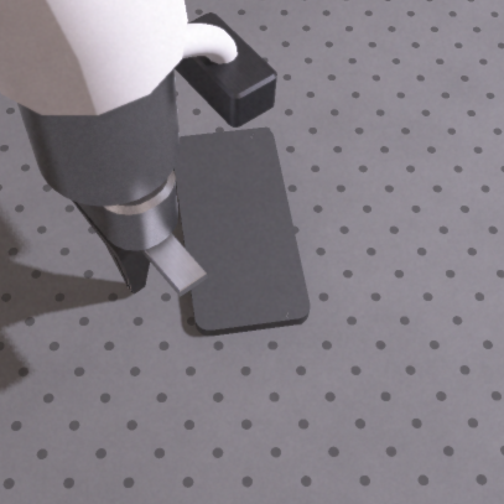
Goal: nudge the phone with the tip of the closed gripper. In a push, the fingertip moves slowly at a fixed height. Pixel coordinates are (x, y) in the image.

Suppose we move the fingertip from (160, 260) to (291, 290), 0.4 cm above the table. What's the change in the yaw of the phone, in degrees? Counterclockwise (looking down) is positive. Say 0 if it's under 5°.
39

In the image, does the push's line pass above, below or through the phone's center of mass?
Below it

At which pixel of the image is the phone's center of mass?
(237, 225)

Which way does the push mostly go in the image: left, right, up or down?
right
